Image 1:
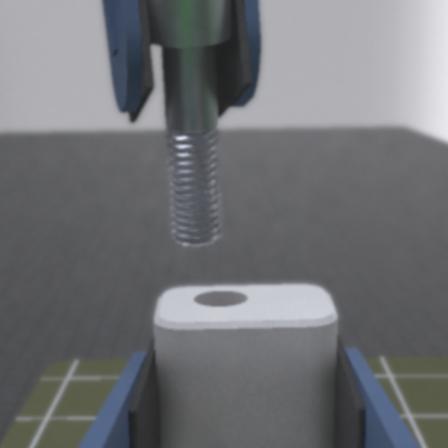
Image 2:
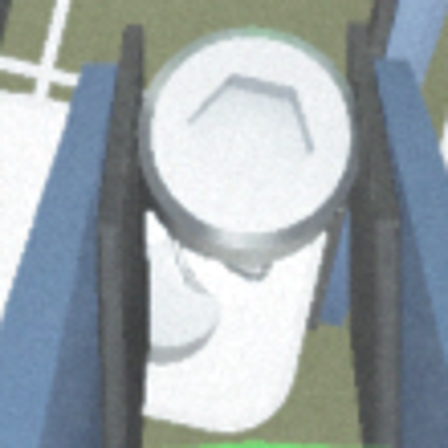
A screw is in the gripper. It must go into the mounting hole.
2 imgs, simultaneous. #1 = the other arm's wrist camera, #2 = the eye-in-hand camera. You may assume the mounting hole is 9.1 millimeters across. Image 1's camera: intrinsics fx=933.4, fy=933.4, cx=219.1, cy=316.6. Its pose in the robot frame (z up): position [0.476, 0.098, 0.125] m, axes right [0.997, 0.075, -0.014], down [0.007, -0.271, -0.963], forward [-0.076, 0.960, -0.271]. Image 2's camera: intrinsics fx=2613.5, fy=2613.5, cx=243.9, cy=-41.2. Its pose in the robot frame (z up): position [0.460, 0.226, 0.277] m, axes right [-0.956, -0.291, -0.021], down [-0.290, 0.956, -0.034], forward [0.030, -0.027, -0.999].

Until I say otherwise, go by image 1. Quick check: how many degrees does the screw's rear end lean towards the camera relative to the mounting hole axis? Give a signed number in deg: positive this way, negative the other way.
11
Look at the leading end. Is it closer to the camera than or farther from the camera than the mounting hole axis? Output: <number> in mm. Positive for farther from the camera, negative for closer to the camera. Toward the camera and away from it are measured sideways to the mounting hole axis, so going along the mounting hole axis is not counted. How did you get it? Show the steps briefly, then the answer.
Leading end at (197, 238), mounting hole at (220, 298)
Gap along the axis ≈ 11.7 mm
Pushed straight in, it lands at (199, 309)
Its miss has a component of 10.3 px closer to the camera
Scale that way ≈ 1.86 px/mm
Offset = 10.3 / 1.86 = 5.5 mm
Answer: -5.5
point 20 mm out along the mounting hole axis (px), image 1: (217, 178)
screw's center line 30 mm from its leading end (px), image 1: (187, 43)
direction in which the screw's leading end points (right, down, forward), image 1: [0.03, 0.87, 0.49]
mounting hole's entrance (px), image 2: (161, 303)
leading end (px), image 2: (222, 243)
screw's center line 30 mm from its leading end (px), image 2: (243, 162)
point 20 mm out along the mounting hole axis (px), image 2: (150, 319)
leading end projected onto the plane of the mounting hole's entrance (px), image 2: (223, 239)
